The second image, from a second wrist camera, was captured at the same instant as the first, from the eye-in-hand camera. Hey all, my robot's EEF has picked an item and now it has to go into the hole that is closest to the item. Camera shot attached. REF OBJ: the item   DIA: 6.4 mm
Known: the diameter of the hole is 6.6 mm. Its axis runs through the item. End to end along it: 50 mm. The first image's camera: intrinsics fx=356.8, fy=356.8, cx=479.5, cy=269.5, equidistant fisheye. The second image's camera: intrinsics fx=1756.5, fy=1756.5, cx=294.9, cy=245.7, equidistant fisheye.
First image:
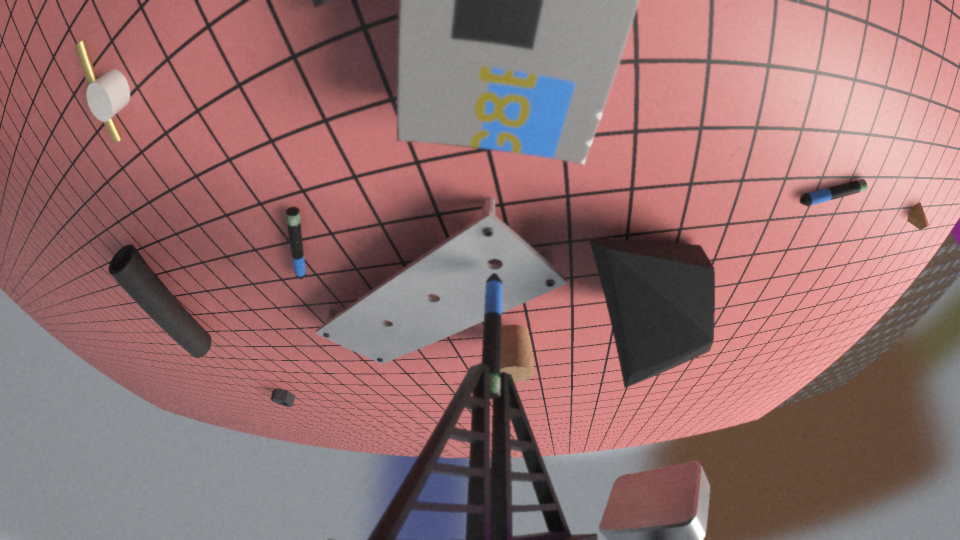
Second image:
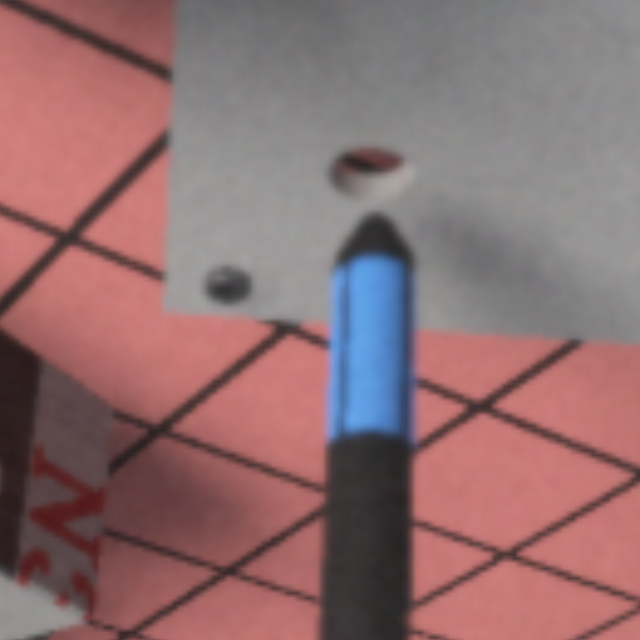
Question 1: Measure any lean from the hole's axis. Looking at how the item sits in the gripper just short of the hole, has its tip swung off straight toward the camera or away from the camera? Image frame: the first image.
Its tip has swung 3° away from the camera.
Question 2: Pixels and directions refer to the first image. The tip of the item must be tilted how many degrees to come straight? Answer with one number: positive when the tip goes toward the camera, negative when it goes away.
+3°
